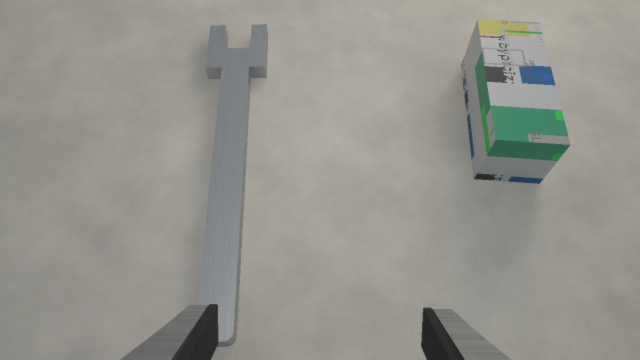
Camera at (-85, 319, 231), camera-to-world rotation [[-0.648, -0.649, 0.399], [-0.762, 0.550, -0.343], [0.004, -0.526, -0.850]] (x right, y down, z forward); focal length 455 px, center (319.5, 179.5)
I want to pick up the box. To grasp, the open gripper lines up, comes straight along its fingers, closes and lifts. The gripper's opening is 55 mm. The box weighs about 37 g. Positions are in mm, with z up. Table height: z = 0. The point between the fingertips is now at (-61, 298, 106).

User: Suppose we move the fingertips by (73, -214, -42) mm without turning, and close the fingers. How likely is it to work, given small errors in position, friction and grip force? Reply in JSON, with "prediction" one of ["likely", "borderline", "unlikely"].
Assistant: {"prediction": "unlikely"}

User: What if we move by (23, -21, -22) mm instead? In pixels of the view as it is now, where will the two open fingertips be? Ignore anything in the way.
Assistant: (242, 249) and (400, 251)

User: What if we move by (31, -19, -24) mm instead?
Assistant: (227, 237) and (381, 240)
